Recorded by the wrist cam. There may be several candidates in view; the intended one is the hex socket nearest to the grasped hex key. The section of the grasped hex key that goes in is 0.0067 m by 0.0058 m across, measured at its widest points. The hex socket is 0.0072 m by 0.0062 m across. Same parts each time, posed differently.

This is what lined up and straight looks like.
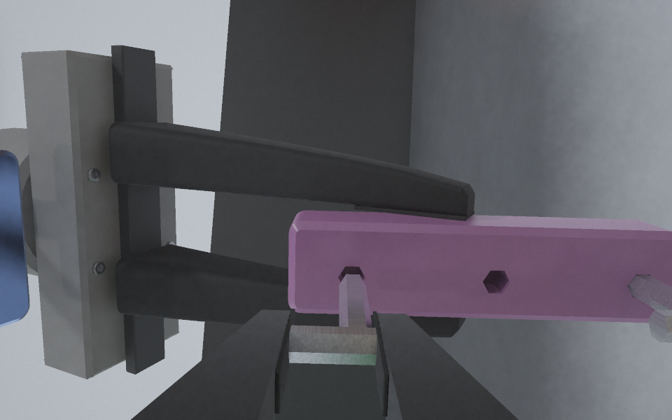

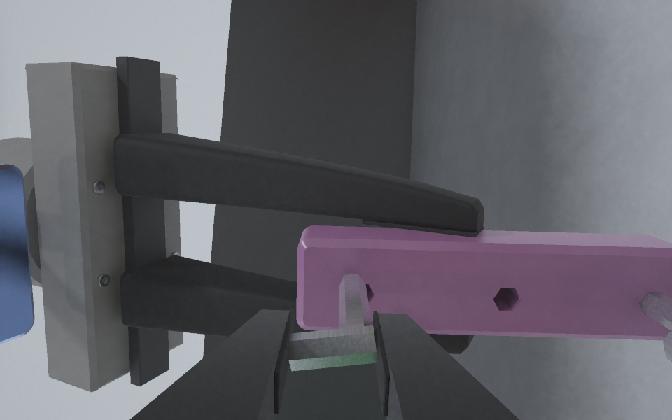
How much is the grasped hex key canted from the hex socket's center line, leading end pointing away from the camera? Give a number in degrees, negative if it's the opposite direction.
0

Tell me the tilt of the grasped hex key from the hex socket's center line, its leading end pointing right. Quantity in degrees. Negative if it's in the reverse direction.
0

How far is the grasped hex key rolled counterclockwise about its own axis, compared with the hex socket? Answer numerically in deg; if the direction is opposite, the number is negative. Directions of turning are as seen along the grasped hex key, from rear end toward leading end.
8

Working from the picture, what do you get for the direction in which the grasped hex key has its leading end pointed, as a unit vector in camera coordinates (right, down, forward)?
[0.01, -0.17, 0.98]
